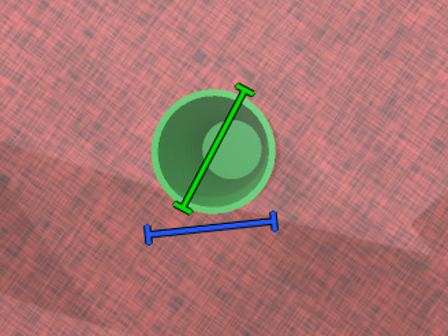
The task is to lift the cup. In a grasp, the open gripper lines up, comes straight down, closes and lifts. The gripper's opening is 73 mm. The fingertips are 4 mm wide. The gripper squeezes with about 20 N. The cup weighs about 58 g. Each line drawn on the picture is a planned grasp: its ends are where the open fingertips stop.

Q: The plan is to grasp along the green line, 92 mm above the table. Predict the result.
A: It's held firmly, and lifts cleanly.
